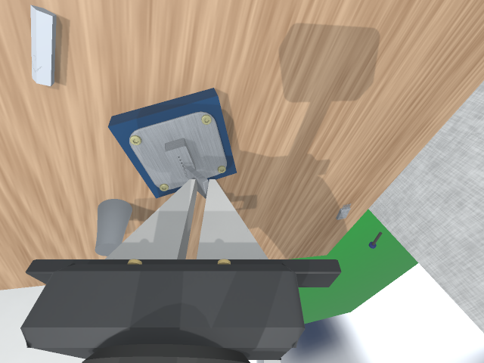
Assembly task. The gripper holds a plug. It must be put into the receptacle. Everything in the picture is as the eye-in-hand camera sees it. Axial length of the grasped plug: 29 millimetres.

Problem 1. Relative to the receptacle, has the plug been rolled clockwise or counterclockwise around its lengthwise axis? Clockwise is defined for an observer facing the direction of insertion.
clockwise
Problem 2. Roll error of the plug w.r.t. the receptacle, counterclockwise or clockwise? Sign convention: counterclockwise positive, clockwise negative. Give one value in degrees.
-9
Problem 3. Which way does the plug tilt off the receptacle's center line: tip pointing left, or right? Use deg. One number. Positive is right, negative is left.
-25
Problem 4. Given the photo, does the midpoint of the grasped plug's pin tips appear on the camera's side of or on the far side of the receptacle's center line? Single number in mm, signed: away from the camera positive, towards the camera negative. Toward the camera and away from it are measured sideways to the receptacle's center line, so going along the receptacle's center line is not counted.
4
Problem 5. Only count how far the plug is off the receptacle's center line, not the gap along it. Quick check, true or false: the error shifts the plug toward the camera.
False
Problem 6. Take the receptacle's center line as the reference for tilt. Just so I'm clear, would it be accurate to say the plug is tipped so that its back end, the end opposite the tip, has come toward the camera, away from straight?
Yes
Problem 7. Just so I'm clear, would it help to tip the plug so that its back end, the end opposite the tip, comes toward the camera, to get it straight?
No
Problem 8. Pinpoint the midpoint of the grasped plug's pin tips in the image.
[184, 170]
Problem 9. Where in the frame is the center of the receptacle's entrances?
[181, 163]
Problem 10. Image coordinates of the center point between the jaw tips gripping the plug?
[203, 183]
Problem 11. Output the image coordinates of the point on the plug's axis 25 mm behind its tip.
[204, 187]
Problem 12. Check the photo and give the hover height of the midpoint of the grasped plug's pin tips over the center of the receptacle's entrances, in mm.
2 mm
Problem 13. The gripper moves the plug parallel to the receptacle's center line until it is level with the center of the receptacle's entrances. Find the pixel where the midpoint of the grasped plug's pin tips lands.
[183, 168]
